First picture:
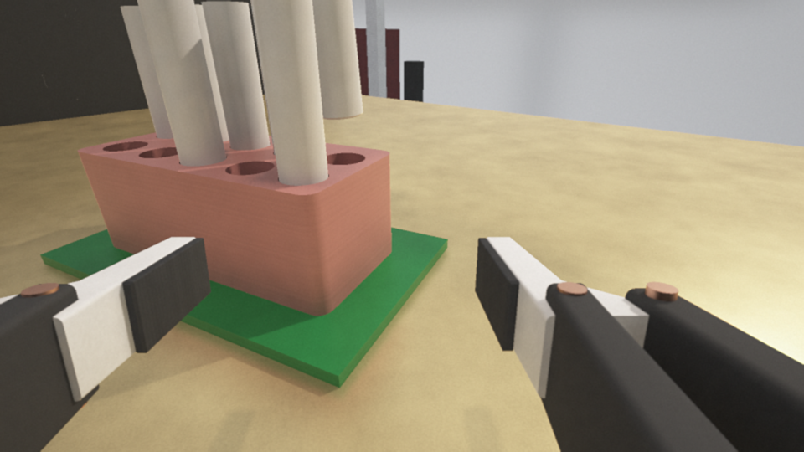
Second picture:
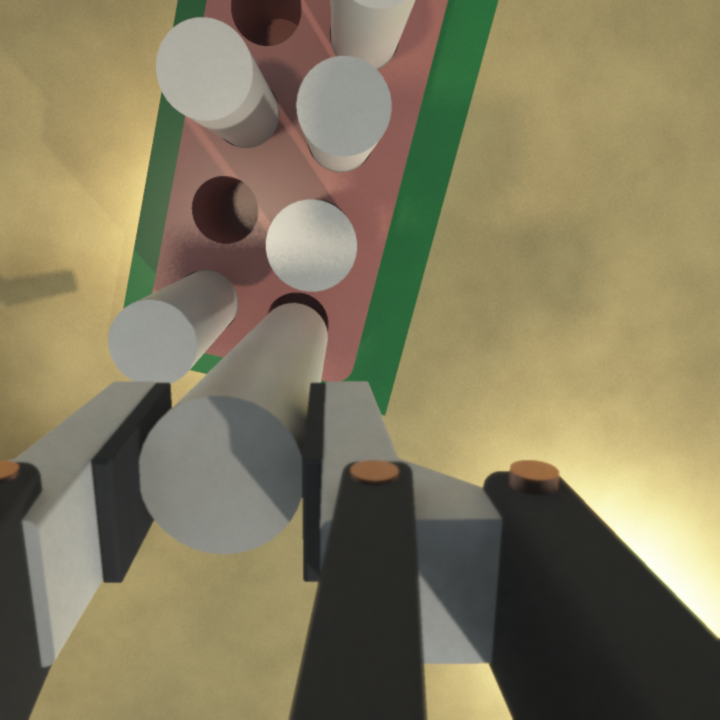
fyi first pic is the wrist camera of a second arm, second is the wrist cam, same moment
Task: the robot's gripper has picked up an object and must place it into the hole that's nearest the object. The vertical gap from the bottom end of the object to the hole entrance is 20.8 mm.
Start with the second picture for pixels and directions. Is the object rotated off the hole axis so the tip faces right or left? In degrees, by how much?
right, 1°
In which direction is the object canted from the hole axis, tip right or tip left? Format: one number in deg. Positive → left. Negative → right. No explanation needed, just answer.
-1
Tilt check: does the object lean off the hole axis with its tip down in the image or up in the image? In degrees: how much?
down, 3°
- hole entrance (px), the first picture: (343, 158)
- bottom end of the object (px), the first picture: (341, 115)
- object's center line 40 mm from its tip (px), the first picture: (329, 20)
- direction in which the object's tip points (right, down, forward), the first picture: [0.06, 0.89, 0.44]
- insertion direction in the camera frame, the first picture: [0.00, 0.90, 0.44]
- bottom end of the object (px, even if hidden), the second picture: (293, 336)
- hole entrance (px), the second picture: (296, 324)
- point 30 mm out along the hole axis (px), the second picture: (291, 341)
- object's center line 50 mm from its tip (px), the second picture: (278, 366)
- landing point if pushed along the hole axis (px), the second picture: (297, 324)
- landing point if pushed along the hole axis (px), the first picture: (344, 158)
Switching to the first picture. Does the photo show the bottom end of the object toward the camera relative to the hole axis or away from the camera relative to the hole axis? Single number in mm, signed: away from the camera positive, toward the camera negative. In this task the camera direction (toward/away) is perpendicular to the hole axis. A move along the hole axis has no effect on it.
0.1
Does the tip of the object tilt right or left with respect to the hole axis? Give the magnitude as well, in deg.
right, 3°
